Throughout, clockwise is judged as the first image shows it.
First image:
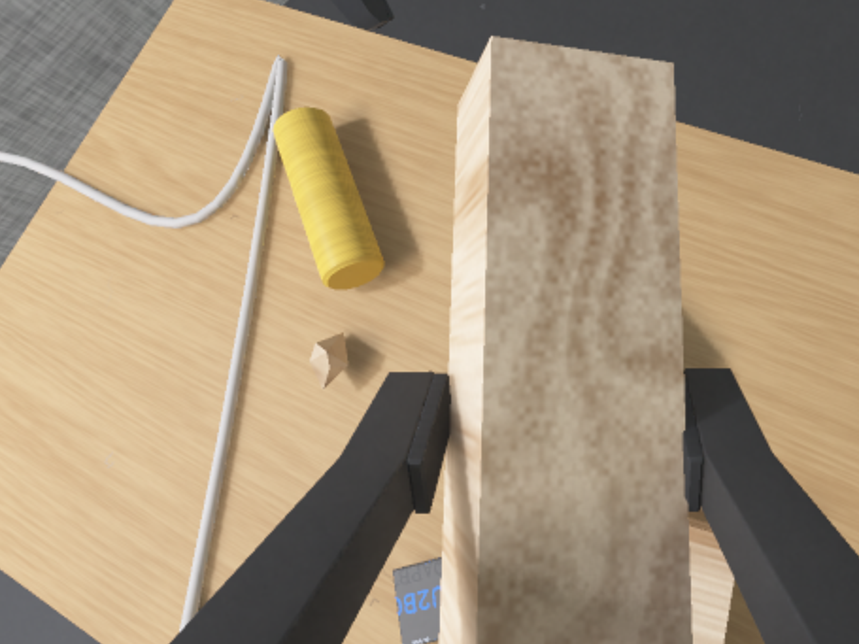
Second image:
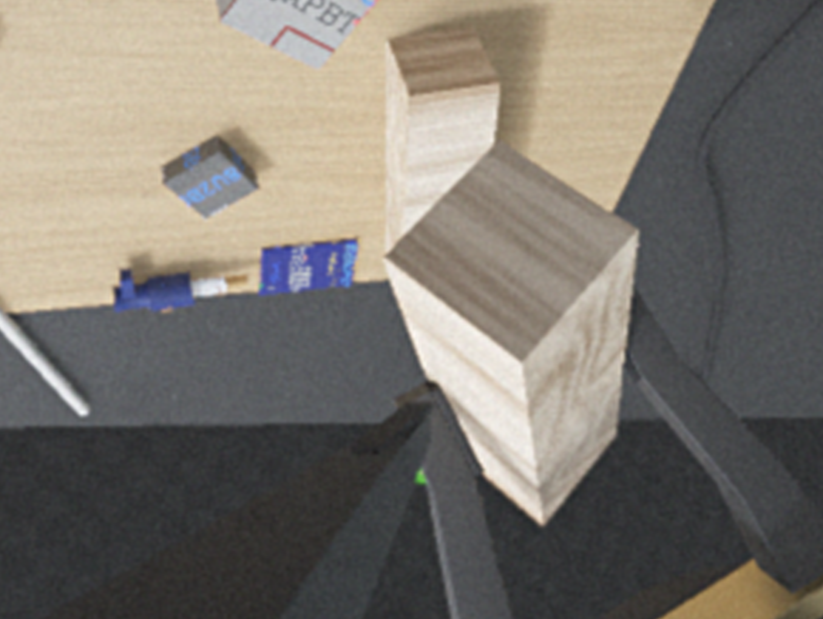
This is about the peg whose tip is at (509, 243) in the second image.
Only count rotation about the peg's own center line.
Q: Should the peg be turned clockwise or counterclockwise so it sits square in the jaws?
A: Counterclockwise
